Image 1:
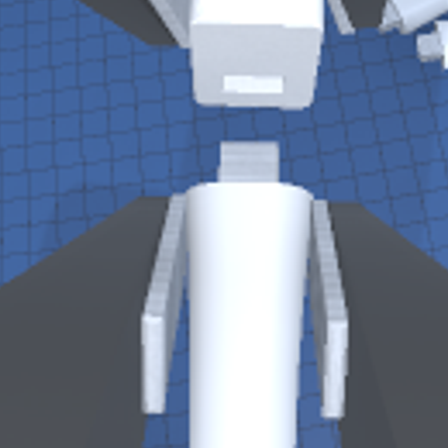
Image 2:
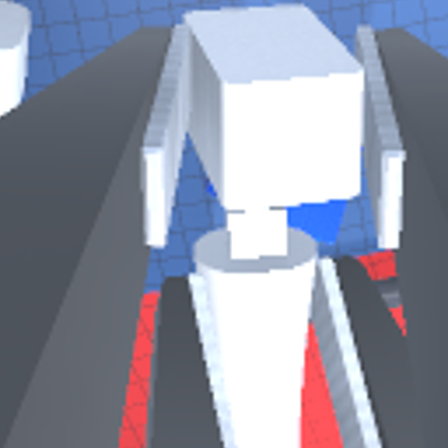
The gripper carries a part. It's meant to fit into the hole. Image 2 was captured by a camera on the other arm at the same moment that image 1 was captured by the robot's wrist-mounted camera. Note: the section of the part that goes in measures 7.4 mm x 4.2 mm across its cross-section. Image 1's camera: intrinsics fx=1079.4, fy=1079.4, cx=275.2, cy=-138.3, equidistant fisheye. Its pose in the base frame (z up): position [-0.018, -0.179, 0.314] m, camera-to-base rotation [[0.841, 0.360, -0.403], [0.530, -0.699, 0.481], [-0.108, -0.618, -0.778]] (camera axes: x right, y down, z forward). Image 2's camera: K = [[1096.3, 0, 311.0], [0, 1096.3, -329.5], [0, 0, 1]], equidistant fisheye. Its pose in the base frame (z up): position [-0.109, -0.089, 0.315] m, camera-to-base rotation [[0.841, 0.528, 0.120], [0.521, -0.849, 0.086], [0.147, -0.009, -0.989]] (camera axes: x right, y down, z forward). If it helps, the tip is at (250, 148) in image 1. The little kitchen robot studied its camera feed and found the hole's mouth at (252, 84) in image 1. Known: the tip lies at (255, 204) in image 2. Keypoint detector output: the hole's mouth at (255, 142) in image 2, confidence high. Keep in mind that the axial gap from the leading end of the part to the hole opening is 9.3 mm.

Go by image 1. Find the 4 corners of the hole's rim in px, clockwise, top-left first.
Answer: (221, 75), (283, 77), (282, 93), (221, 91)
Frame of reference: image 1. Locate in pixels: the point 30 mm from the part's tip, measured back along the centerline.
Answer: (243, 374)
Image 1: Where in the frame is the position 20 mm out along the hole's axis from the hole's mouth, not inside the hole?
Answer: (248, 226)
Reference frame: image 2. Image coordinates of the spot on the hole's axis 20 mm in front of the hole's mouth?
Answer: (255, 271)
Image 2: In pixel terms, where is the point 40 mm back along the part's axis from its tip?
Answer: (256, 430)
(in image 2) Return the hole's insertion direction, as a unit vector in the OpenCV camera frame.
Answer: [0.02, -1.00, -0.02]
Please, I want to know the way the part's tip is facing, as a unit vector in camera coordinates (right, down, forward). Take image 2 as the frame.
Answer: [0.02, -1.00, -0.02]
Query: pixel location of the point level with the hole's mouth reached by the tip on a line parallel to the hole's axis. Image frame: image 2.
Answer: (255, 142)
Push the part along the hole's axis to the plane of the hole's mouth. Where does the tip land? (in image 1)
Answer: (252, 84)
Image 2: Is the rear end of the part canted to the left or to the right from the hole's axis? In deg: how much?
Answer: 0°
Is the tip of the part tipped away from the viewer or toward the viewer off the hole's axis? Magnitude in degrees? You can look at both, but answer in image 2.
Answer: 0°
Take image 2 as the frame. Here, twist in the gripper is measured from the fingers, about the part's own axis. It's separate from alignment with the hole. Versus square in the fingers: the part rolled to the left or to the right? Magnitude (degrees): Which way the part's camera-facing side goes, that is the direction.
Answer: Can't tell exactly from this view: probably between 26° left and 3° right. I'd look again from closer, or from another side.
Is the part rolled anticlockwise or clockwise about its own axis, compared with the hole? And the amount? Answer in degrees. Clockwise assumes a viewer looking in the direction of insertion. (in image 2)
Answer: Can't tell exactly from this view: somewhere between 18° clockwise and 11° anticlockwise. I'd look again from closer, or from another side.
